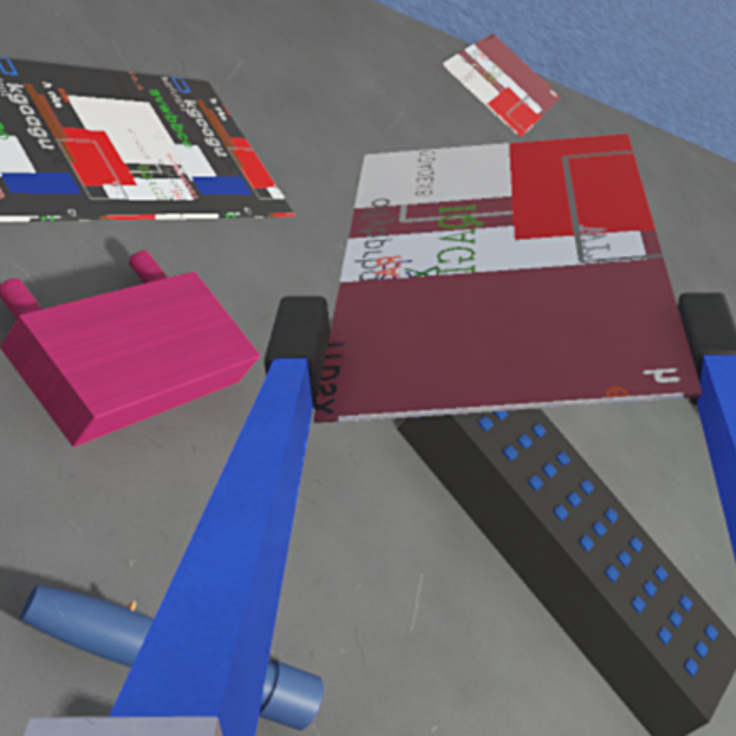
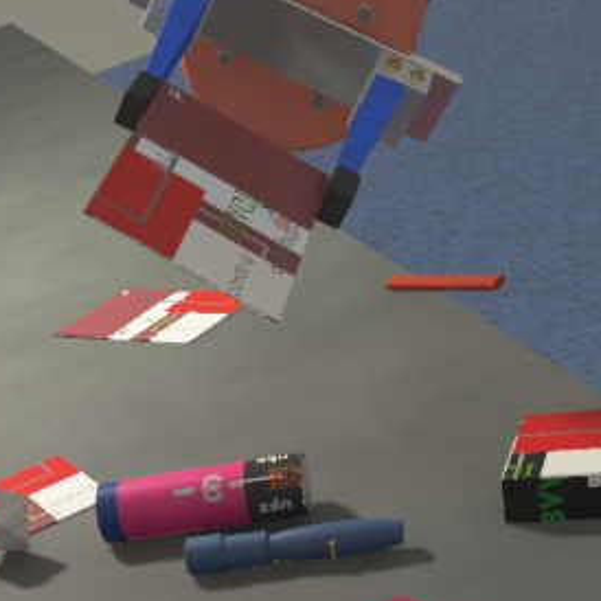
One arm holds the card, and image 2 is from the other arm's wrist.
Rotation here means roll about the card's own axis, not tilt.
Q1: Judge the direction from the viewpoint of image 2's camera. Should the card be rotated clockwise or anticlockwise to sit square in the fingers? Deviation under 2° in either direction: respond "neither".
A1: anticlockwise
